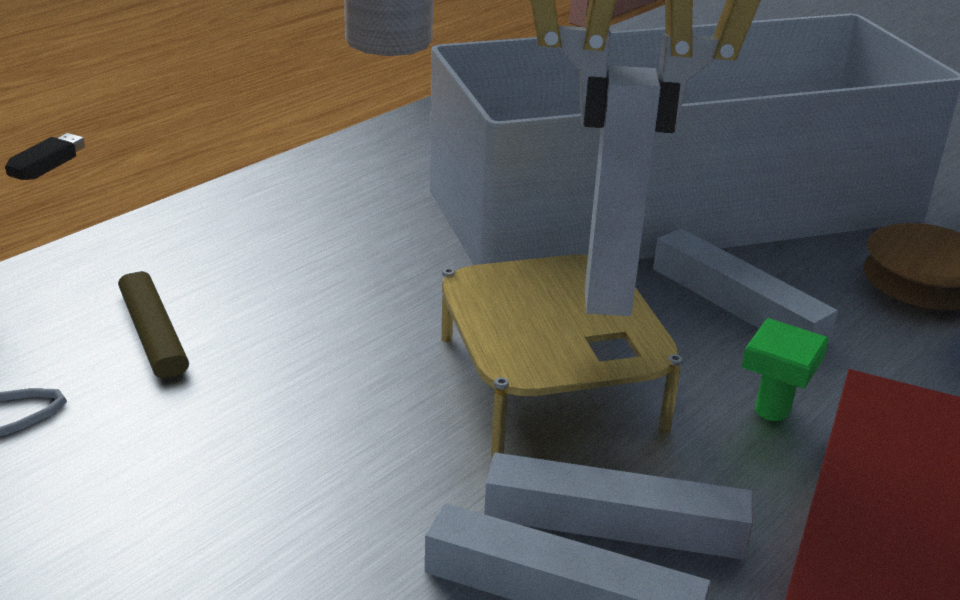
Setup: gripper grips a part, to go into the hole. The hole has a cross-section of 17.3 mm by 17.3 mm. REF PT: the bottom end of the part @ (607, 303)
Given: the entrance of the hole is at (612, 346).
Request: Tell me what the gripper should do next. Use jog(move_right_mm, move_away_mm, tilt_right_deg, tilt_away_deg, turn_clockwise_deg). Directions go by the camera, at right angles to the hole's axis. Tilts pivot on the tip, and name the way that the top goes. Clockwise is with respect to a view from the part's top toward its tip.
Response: jog(3.8, -2.9, 0, 0, -18)
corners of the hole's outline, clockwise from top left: (584, 336), (625, 331), (641, 356), (599, 361)
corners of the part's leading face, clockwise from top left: (584, 290), (628, 292), (631, 316), (586, 314)
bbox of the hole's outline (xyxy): [584, 331, 641, 361]
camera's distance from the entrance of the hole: 46.1 cm
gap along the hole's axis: 17 mm
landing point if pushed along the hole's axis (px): (603, 341)
